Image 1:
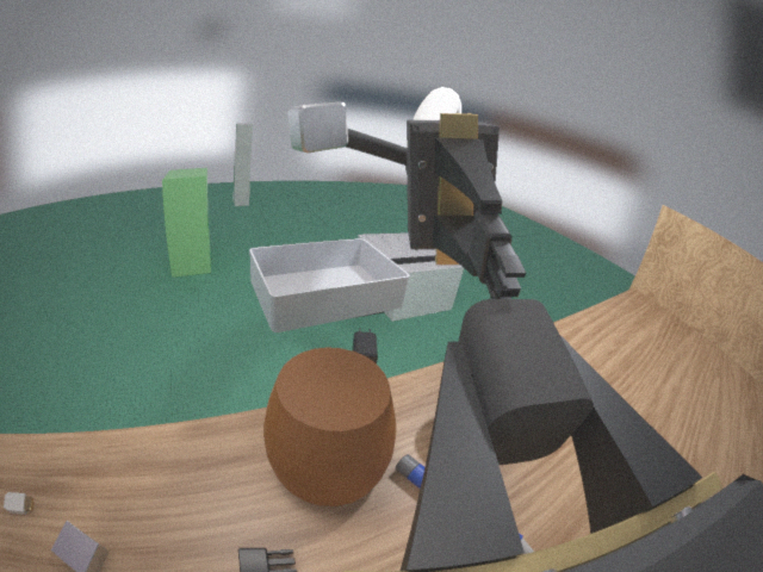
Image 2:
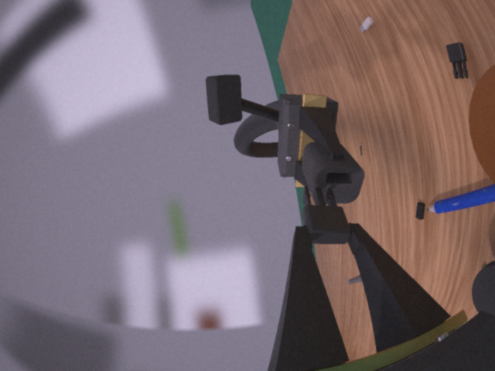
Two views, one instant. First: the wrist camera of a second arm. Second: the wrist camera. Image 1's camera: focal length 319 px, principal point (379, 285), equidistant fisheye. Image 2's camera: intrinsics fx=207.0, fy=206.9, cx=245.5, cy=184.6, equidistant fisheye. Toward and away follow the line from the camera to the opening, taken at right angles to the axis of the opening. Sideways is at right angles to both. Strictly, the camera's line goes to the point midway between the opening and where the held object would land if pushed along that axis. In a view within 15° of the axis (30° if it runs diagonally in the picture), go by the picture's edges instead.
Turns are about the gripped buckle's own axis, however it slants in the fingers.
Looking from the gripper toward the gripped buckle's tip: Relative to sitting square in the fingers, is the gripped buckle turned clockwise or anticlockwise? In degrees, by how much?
0°

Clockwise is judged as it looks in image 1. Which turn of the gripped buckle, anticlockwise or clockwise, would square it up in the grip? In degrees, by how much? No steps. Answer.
0°
